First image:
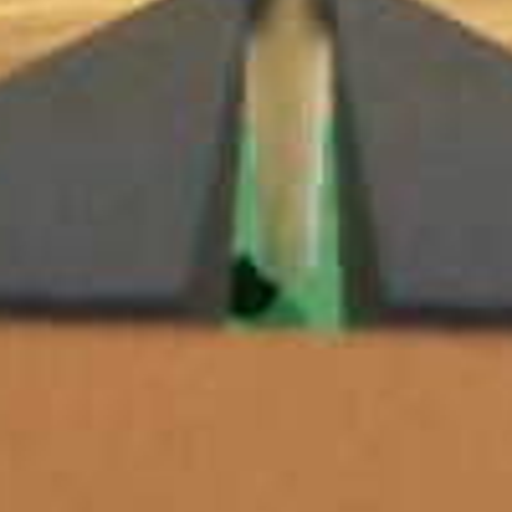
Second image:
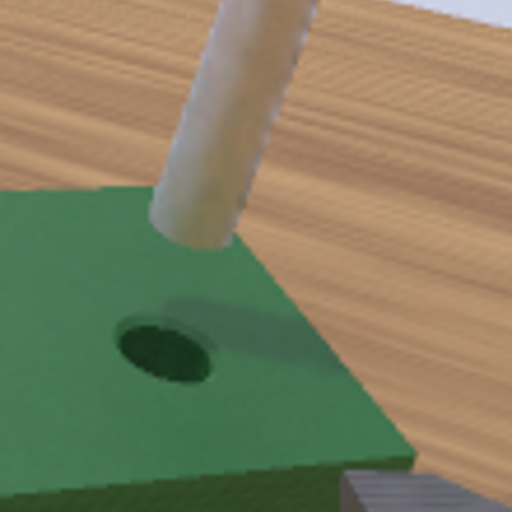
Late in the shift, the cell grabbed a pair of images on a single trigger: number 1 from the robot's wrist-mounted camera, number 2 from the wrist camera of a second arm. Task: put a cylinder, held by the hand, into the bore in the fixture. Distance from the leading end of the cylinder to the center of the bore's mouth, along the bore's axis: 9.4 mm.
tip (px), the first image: [285, 256]
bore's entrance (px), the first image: [243, 284]
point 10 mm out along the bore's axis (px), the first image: [241, 242]
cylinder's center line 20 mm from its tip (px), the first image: [287, 162]
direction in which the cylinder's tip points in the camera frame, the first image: [0.01, 0.60, 0.80]
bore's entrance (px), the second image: [168, 348]
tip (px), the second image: [190, 224]
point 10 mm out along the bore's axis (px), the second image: [202, 254]
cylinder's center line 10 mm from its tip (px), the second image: [225, 126]
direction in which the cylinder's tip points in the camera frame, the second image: [-0.26, 0.72, 0.64]
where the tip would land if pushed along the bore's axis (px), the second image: [159, 312]
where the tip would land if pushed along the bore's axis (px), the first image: [285, 295]

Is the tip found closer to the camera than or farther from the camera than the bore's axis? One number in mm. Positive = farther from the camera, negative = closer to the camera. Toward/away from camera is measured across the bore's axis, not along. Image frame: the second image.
+5.2
